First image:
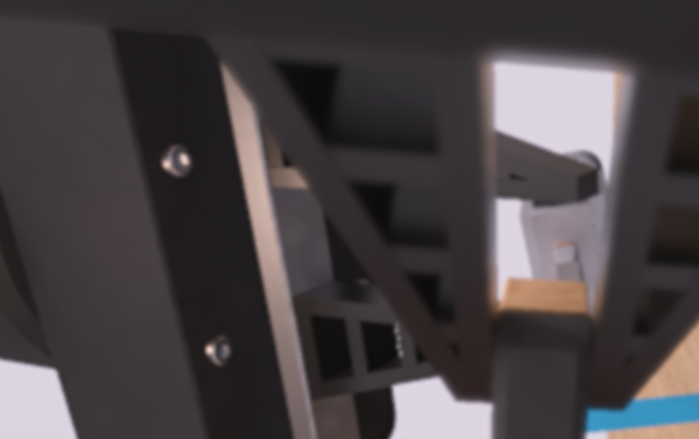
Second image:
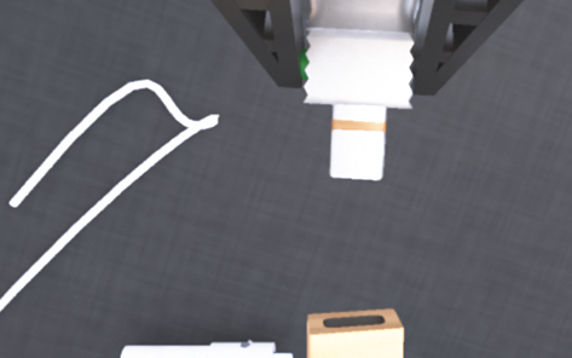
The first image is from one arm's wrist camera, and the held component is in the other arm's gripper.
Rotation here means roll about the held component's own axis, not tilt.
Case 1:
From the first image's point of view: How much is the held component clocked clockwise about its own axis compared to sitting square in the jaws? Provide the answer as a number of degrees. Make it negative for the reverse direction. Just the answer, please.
-8
